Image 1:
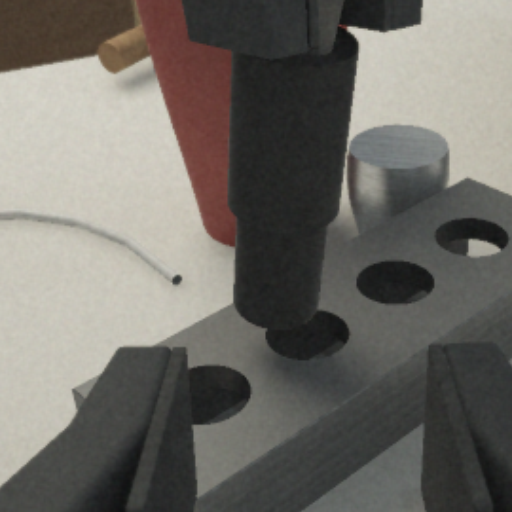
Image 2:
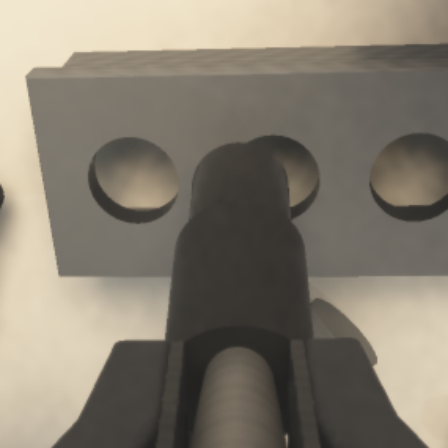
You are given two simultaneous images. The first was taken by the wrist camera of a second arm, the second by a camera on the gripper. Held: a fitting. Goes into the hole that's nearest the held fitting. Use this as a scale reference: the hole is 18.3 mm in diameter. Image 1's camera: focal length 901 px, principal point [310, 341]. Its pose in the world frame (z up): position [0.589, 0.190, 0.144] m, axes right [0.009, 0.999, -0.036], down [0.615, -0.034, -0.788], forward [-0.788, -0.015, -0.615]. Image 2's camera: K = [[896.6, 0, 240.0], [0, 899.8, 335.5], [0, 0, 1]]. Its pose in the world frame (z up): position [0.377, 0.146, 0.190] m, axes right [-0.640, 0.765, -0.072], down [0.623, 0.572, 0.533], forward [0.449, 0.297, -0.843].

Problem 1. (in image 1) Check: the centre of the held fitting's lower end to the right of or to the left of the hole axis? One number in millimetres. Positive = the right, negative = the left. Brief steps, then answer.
Tip at [275, 304], hole at [307, 333]
Gap along the axis ≈ 9.3 mm
Pushed straight in, it lands at [278, 339]
Its miss has a component of 29.5 px to the left
Scale that way ≈ 4.6 px/mm
Offset = 29.5 / 4.6 = 6.4 mm
Answer: -6.4
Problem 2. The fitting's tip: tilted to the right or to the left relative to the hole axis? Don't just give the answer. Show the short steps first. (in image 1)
Tip at [275, 304]
50 mm back along its center line: [293, 78]
If it were straight, that would be at [258, 73]
The difference has a component of 34.1 px to the right
At about 5.7 px/mm, that's 34.1 / 5.7 = 6.0 mm
Its rear end leans asin(6.0 / 50) = 7° that way, so its tip points to the left
Answer: Left
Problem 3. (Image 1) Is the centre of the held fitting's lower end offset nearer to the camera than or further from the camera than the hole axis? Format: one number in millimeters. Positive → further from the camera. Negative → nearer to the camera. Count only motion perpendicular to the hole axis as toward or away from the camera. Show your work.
Image 1: tip at [275, 304], hole at [307, 333]
Image 2: tip at [240, 184], hole at [273, 180]
Let g be the gap along the axis, d the offset away from image 1's camera, and s the offset to the right in image 1
s ≈ -6.4 mm
In image 1 it looks 6.5 mm out along the axis: 0.79 g + 0.61 d + 0.01 s = 6.5
In image 2 it looks 1.4 mm out along the axis: 0.38 g - 0.78 d + 0.5 s = 1.4
Solving: g = 9.3 mm, d = -1.3 mm
Answer: -1.3
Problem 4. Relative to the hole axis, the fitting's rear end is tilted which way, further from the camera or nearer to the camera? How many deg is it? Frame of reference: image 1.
2° nearer
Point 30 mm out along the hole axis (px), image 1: [301, 213]
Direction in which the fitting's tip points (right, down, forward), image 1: [-0.09, 0.76, 0.64]
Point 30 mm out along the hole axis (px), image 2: [266, 249]
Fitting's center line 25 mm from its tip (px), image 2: [239, 258]
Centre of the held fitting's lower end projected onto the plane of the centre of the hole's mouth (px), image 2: [243, 165]
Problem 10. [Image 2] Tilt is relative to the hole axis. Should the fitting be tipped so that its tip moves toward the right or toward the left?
Its tip should move toward the right.
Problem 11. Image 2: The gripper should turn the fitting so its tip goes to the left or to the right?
So the tip goes to the right.
